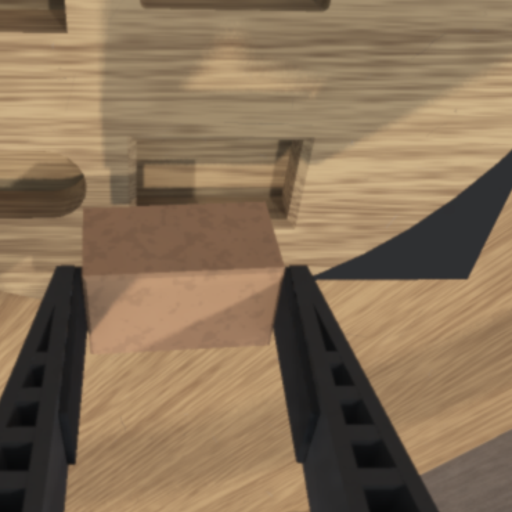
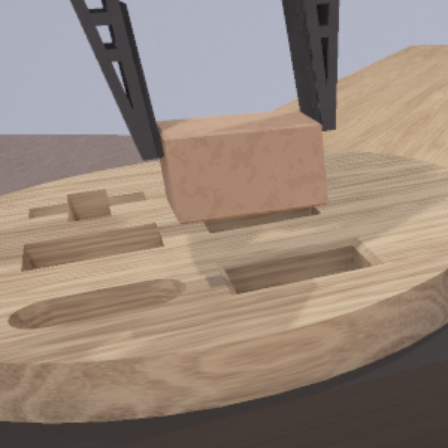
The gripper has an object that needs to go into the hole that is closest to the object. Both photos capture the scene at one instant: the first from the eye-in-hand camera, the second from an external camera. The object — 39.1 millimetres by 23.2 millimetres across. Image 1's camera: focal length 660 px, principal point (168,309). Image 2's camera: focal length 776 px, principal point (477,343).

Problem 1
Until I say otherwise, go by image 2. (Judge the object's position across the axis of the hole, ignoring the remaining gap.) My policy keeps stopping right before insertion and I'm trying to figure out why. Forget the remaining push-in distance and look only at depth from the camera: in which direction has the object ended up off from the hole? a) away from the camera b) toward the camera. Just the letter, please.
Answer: b
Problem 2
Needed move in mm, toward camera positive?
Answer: -3.2 mm
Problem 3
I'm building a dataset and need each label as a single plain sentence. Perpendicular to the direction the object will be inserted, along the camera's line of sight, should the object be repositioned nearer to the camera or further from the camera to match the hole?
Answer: It should be repositioned further from the camera.
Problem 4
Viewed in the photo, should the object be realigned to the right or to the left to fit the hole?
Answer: Right
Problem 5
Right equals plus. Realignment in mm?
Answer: 11.3 mm
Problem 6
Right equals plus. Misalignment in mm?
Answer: -11.3 mm
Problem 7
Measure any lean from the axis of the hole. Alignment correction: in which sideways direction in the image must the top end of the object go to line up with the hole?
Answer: Left
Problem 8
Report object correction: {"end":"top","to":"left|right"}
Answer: {"end":"top","to":"left"}
